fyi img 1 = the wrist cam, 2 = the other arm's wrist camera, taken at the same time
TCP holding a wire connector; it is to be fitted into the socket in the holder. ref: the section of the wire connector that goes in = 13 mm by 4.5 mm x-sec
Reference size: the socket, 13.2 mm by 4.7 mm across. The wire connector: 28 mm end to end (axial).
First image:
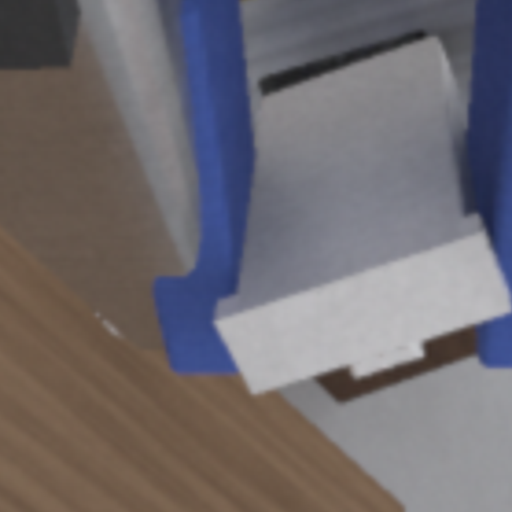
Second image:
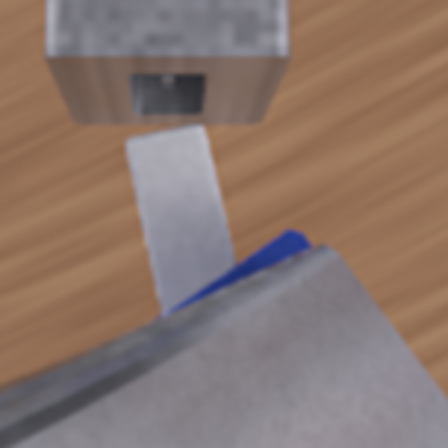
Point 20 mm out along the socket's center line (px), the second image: [168, 411]

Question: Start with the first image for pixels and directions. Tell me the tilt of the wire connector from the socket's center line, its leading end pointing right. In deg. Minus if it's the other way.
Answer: -11

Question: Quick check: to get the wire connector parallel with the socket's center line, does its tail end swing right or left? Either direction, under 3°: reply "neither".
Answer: Left

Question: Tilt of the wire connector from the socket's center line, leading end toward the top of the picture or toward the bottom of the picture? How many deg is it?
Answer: 9° up

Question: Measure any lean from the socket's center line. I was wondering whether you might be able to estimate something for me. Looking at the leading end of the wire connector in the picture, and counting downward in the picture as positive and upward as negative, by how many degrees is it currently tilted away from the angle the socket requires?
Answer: -9°
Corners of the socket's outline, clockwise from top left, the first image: [256, 78], [425, 28], [445, 90], [277, 137]

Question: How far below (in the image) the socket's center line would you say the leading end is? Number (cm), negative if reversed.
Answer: -0.06

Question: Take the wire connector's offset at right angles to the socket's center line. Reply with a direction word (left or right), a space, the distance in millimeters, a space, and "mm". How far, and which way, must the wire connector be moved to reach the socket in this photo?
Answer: left 1.6 mm

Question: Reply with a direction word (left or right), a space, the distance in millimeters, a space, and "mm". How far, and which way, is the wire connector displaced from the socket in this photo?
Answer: right 1.6 mm
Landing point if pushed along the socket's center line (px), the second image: [167, 90]
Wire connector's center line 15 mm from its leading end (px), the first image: [361, 194]
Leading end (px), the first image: [359, 92]

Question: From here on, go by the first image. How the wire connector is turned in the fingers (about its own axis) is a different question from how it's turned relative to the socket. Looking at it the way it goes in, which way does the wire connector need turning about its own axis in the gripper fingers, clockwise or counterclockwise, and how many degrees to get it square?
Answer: 20° clockwise

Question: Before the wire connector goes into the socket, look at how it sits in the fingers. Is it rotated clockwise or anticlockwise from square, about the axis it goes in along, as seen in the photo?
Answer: It's rotated anticlockwise from square.
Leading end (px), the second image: [167, 160]

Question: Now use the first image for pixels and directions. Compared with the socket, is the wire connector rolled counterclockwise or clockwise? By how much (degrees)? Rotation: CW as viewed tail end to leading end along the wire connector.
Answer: 1° counterclockwise
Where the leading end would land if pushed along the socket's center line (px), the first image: [371, 77]
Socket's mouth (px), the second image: [168, 96]
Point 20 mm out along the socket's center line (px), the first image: [281, 168]
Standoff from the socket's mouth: 0.44 cm
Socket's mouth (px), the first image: [349, 84]
